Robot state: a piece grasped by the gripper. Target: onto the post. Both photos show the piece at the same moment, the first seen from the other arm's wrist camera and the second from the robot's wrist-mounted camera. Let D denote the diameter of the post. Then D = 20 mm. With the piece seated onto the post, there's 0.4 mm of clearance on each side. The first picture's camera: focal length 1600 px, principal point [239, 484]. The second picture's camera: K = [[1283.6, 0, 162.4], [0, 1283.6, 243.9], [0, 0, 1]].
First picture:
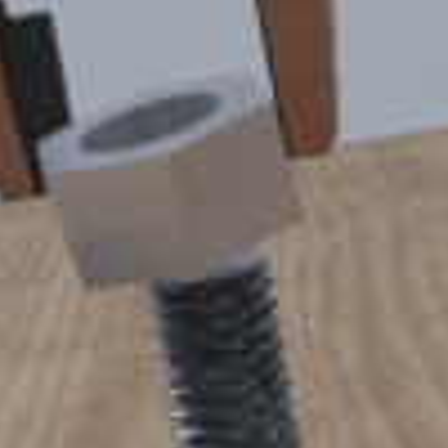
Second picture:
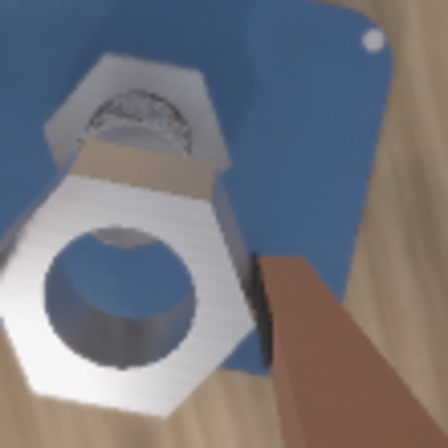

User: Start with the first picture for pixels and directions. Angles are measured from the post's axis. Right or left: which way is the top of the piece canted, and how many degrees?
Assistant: Left, 7 degrees

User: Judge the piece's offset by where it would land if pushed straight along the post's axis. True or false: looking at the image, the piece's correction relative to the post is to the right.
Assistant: True

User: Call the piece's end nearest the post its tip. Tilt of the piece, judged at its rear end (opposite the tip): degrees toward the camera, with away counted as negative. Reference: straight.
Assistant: 9°

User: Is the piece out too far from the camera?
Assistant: No

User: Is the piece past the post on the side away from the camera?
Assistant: No
